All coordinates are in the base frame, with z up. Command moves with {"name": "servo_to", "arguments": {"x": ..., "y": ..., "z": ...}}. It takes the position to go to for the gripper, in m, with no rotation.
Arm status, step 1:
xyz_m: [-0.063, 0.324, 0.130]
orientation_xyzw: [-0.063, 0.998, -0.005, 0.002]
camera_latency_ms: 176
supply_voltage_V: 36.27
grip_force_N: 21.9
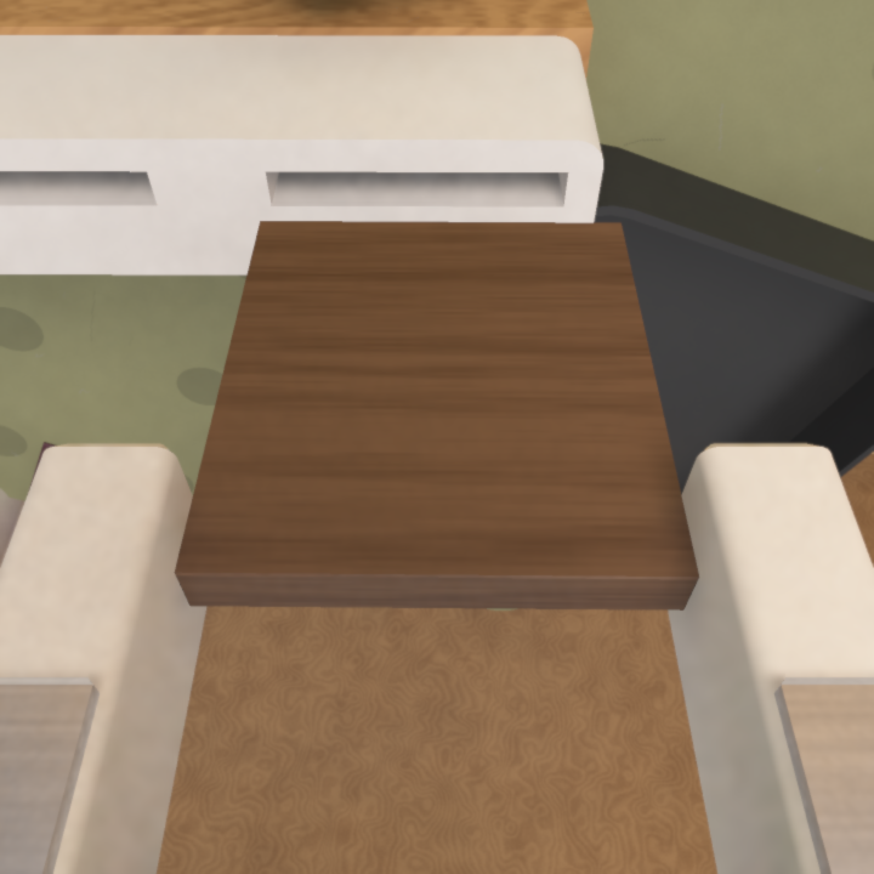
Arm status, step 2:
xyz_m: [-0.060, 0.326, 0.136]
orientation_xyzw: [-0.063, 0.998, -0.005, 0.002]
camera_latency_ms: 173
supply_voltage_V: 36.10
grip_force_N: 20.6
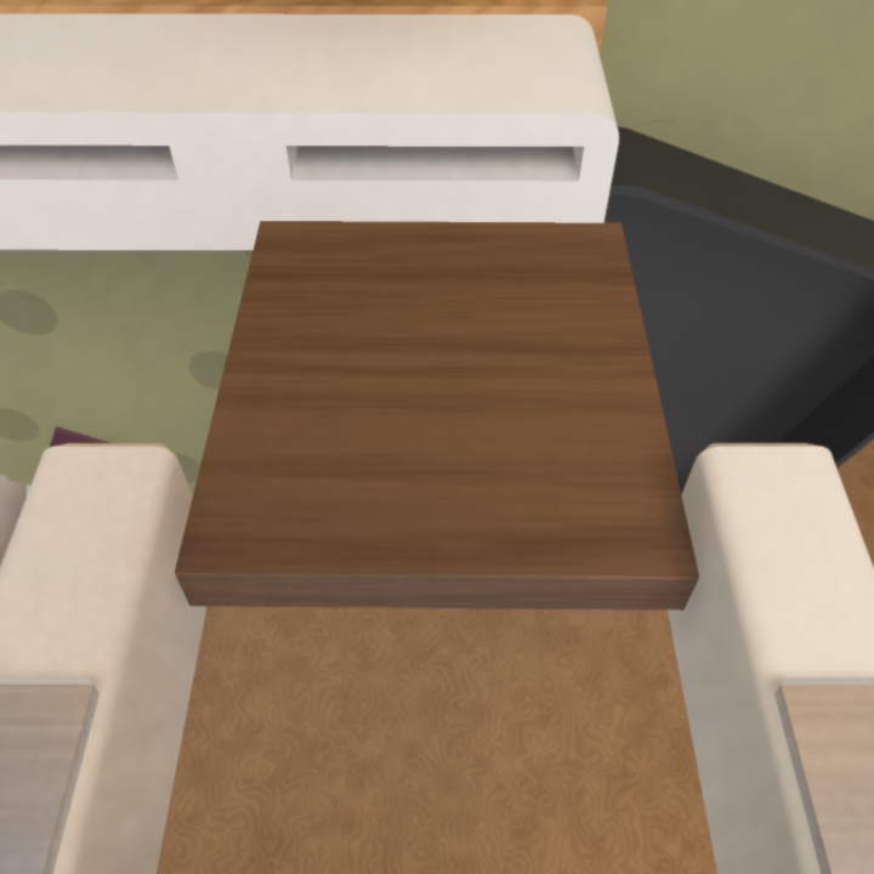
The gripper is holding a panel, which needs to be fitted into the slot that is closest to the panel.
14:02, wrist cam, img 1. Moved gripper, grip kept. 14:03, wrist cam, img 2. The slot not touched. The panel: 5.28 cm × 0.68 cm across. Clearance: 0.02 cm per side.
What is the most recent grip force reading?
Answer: 20.6 N

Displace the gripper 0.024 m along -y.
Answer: {"name": "servo_to", "arguments": {"x": -0.060, "y": 0.302, "z": 0.136}}

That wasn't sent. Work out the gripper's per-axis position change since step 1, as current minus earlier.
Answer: [0.003, 0.002, 0.006]

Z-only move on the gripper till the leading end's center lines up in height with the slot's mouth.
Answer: {"name": "servo_to", "arguments": {"x": -0.060, "y": 0.326, "z": 0.104}}
